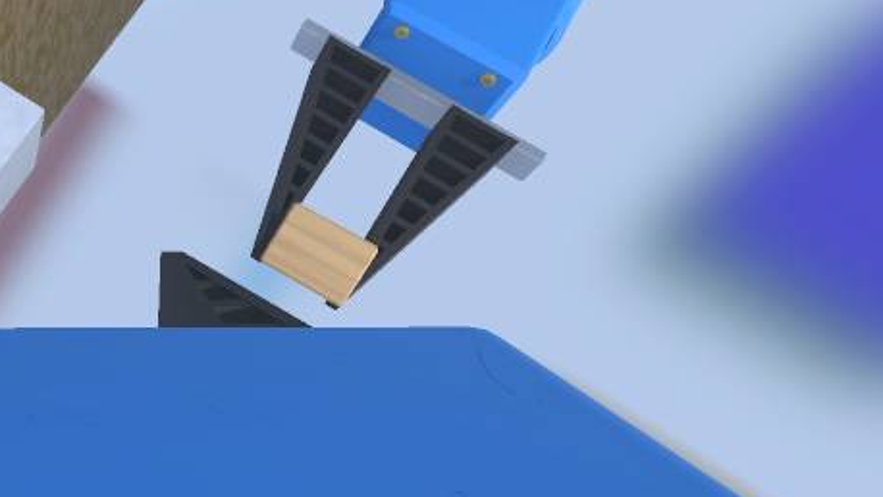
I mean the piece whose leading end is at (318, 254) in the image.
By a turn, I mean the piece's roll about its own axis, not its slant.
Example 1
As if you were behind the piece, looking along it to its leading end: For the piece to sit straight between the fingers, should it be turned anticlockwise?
yes
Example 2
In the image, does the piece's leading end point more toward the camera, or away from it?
toward
